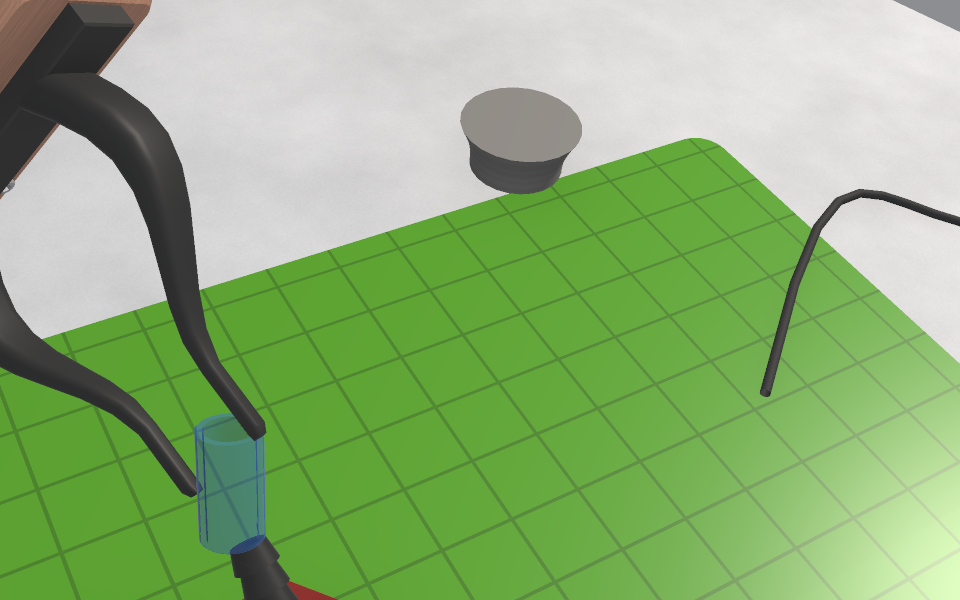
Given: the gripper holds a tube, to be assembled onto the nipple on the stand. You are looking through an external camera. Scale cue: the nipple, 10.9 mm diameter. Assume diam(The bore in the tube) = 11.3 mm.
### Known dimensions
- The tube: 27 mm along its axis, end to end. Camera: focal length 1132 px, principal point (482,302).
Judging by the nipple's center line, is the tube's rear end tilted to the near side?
yes
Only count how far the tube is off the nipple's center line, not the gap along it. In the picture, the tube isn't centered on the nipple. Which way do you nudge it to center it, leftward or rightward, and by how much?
Rightward, 2.3 mm
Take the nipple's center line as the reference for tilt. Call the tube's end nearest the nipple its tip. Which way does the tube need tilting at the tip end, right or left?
Right
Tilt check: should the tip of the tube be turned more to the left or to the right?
right
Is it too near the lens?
Yes
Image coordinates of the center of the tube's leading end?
(232,536)
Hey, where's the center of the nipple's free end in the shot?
(247,543)
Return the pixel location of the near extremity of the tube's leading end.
(235,554)
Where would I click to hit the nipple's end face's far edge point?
(245,540)
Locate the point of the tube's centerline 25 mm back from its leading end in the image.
(229,436)
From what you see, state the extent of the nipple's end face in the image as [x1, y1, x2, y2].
[229, 534, 265, 553]
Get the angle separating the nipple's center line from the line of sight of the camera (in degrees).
77°
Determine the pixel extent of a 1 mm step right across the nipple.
4.6
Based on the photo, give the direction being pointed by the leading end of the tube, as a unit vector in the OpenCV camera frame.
[-0.06, 0.93, 0.37]
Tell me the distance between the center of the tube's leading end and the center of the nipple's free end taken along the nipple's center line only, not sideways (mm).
3.5 mm
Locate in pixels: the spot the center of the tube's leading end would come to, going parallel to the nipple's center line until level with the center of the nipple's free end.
(238,550)
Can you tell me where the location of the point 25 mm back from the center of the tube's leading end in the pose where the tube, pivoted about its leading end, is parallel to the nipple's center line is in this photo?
(187,432)
